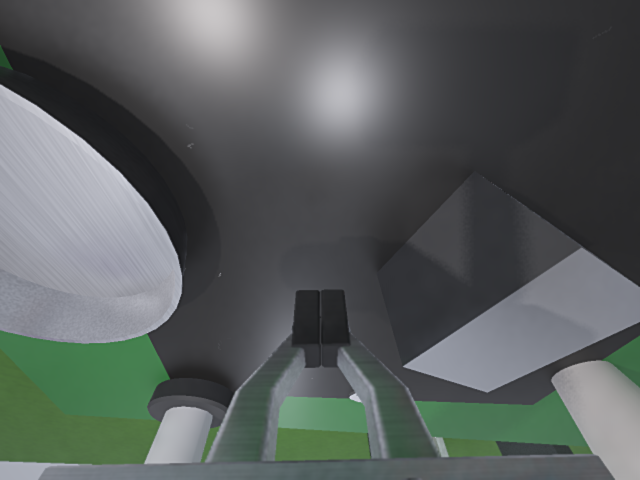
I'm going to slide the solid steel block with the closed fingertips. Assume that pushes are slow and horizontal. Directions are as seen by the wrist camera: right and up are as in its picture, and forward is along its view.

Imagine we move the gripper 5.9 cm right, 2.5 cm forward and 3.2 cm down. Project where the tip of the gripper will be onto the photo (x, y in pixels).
(433, 351)

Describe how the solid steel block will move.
It slides, and turns counterclockwise by about 25° (seen from above).

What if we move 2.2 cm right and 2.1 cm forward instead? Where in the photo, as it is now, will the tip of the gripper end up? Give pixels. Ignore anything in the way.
(363, 291)

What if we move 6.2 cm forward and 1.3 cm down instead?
(320, 298)
